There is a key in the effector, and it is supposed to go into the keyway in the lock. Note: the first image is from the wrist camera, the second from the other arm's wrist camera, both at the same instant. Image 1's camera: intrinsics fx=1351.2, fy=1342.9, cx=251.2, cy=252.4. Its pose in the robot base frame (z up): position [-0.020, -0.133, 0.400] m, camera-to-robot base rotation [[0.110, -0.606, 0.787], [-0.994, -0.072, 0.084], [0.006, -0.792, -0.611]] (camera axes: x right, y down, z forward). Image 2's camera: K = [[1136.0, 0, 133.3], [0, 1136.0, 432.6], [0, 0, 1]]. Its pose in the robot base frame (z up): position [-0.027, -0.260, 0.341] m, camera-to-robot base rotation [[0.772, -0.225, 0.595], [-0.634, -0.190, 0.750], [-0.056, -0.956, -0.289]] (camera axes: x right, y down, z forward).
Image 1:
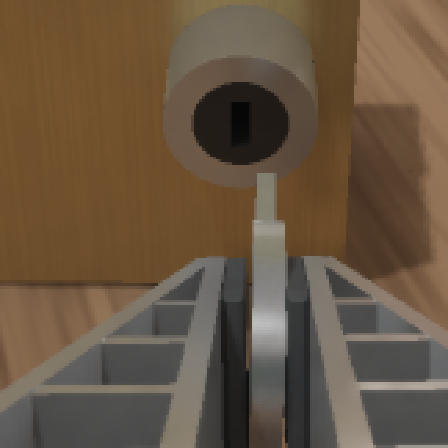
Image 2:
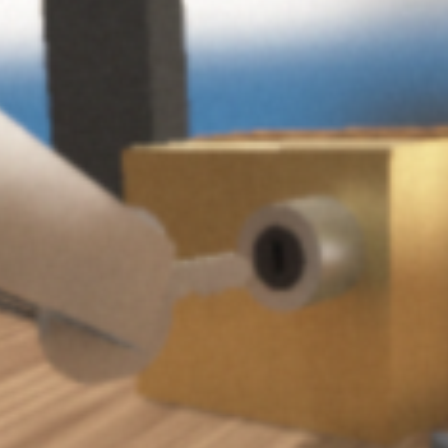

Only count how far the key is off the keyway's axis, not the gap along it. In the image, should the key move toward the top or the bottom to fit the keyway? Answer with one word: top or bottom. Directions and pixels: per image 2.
top
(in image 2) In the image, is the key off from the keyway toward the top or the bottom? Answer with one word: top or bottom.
bottom
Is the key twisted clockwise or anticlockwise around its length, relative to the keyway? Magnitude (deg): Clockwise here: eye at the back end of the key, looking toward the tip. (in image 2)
Clockwise, 1°
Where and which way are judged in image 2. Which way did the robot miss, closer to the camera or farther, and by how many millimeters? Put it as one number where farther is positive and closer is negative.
-2.9 mm
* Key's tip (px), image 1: [265, 181]
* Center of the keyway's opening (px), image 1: [240, 124]
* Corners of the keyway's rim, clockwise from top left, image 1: [230, 101], [250, 101], [250, 146], [230, 146]
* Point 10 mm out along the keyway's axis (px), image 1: [239, 169]
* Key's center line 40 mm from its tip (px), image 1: [264, 413]
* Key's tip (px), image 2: [247, 270]
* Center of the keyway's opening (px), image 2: [278, 258]
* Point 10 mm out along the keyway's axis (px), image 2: [242, 266]
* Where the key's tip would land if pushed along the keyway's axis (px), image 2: [291, 259]
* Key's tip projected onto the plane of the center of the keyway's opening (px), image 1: [264, 124]
